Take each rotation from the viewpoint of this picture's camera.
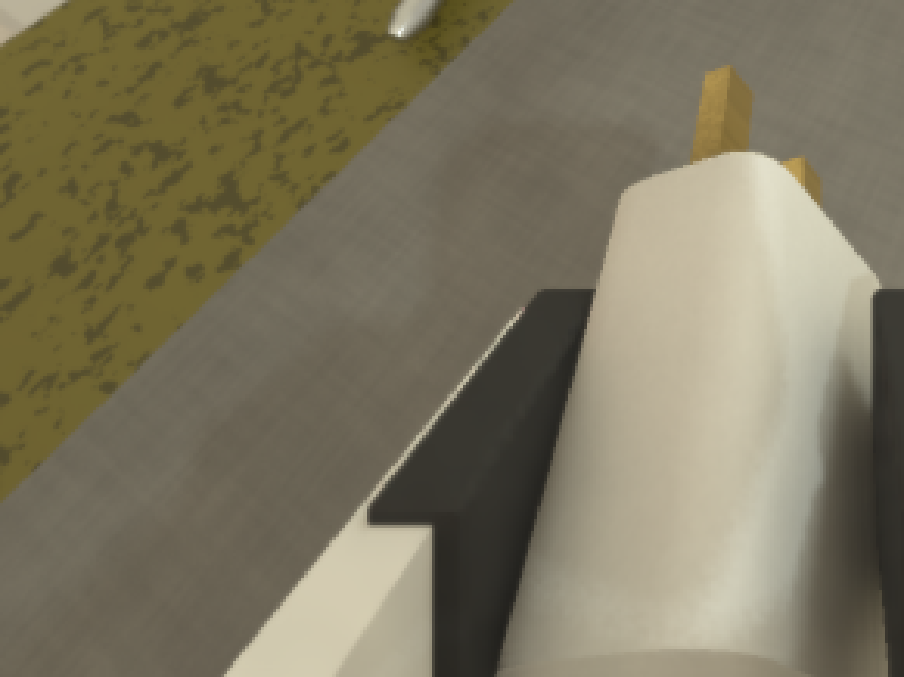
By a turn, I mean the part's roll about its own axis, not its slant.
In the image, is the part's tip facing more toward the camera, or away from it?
away

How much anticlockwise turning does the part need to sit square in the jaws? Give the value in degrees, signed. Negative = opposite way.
-25.4
